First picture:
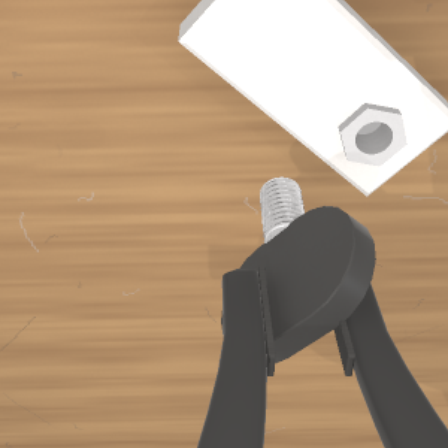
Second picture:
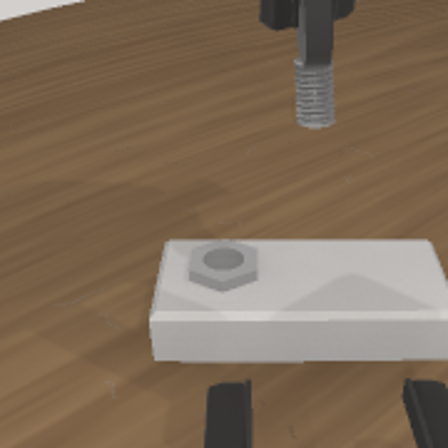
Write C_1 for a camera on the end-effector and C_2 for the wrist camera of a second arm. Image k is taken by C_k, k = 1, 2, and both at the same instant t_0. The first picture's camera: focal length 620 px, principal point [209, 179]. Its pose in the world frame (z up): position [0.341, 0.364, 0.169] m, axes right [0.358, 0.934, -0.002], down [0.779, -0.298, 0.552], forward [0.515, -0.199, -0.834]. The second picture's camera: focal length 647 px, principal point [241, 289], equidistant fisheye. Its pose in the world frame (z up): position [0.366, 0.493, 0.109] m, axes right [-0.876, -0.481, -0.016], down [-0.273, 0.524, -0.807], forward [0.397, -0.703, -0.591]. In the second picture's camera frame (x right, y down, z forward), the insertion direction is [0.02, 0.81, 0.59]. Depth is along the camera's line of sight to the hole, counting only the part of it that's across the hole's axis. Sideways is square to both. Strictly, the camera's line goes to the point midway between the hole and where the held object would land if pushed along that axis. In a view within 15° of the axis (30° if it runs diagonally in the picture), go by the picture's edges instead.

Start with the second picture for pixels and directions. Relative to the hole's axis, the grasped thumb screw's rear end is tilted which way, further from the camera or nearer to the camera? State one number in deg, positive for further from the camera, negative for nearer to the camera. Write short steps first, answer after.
If it were straight, the grasped thumb screw would be seen about 69° from end-on
It's seen about 72° from end-on
Its rear end leans 72 - 69 = 3° further from the camera, so its tip points nearer to the camera
Answer: +3
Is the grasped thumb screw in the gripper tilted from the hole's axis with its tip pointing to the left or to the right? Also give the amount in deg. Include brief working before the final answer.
Tip at [315, 122]
30 mm back along its center line: [311, 5]
If it were straight, that would be at [319, 7]
The difference has a component of 7.5 px to the left
At about 4.2 px/mm, that's 7.5 / 4.2 = 1.8 mm
Its rear end leans asin(1.8 / 30) = 3° that way, so its tip points to the right
Answer: right, 3 degrees
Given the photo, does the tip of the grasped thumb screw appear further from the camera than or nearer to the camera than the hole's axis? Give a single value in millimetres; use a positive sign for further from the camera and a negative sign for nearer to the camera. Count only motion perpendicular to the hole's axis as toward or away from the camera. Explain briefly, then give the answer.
The second picture: tip at [315, 122], hole at [223, 258]
The first picture: tip at [280, 192], hole at [374, 138]
Let g be the gap along the axis, d the offset away from the second picture's camera, and s the offset to the right in the second picture
s ≈ 23.2 mm
In the second picture it looks 33.9 mm out along the axis: 0.83 g + 0.55 d - 0.05 s = 33.9
In the first picture it looks -24.6 mm across the axis (right is positive): -0.94 d - 0.33 s = -24.6
Solving: g = 30.3 mm, d = 18.0 mm
Answer: +18.0
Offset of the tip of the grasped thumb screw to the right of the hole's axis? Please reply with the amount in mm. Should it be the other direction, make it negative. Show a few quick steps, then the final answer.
Tip at [315, 122], hole at [223, 258]
Gap along the axis ≈ 30.0 mm
Pushed straight in, it lands at [311, 223]
Its miss has a component of 87.5 px to the right
Scale that way ≈ 3.78 px/mm
Offset = 87.5 / 3.78 = 23.1 mm
Answer: +23.1
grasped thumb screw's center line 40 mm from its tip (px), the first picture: [298, 329]
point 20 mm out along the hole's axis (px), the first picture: [391, 177]
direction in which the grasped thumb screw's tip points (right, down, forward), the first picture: [0.00, -0.63, 0.78]
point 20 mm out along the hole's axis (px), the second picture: [220, 188]
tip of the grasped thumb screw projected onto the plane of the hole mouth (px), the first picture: [269, 130]
